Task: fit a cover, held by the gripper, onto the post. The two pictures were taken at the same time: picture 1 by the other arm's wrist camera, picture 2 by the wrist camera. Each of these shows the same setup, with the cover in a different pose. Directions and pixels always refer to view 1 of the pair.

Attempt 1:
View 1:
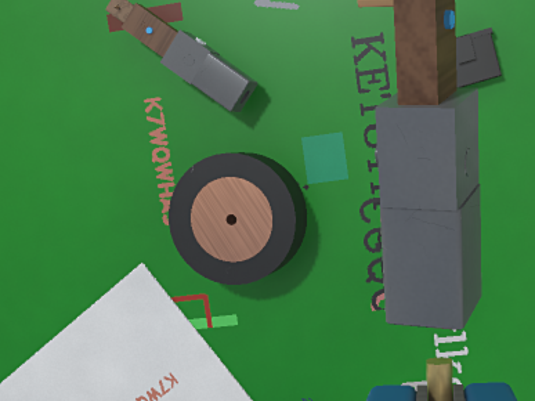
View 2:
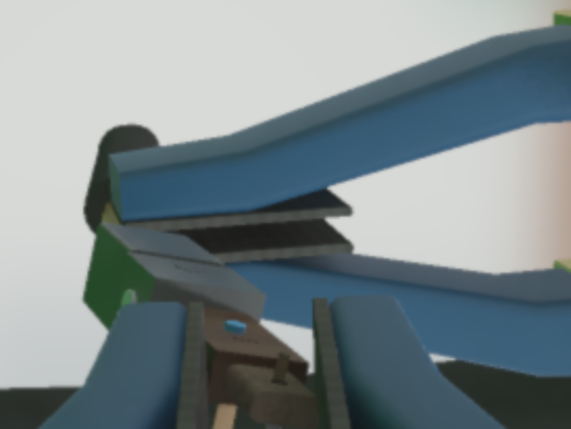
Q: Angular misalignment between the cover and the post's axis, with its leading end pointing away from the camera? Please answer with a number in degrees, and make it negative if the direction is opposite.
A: 15
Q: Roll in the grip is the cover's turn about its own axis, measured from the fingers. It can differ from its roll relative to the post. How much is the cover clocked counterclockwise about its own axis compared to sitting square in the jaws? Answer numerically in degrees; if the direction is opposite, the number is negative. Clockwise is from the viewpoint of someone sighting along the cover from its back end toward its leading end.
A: -15
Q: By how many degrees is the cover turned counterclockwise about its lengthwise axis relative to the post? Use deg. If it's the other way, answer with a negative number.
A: -15
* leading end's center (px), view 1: (435, 309)
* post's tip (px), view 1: (439, 361)

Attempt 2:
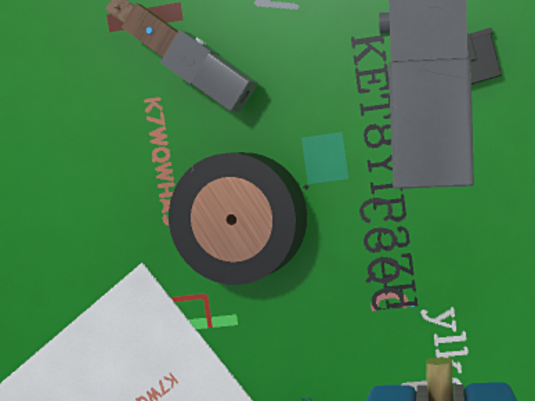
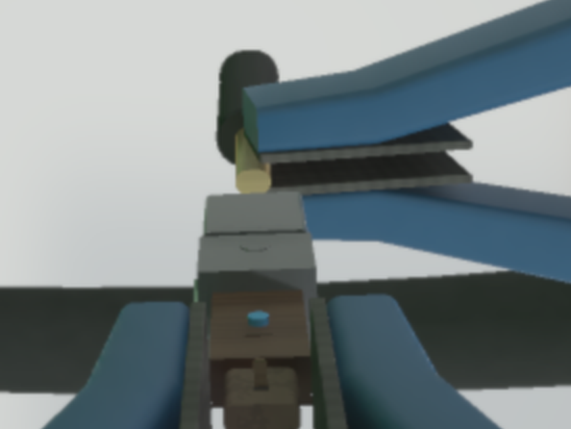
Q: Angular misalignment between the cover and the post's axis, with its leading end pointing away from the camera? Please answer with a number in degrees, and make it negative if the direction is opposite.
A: 0
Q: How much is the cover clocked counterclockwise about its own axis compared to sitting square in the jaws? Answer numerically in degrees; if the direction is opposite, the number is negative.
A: 0
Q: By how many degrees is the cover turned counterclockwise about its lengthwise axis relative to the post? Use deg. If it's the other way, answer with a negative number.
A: 0
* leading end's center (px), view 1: (433, 186)
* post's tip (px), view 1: (439, 361)

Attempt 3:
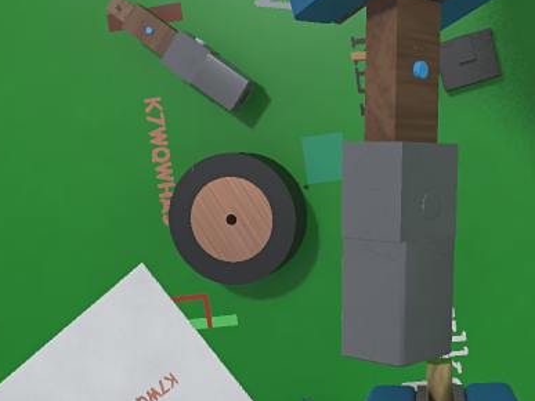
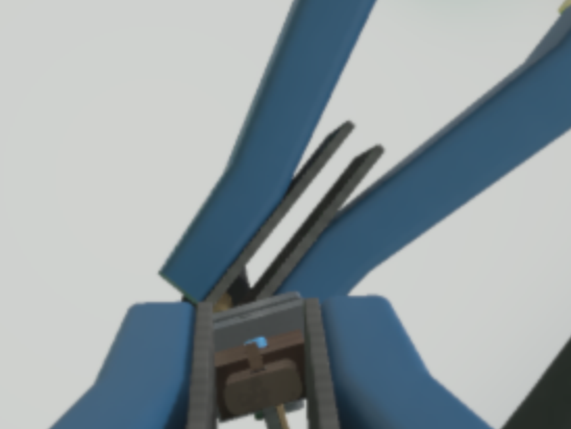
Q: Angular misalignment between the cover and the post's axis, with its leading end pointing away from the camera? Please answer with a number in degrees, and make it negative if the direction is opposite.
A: 1
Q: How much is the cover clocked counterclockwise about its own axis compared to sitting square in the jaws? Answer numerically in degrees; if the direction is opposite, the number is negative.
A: 14
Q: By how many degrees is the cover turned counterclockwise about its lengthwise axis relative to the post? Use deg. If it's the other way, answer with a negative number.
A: -35
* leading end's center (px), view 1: (396, 355)
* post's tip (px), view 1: (439, 361)
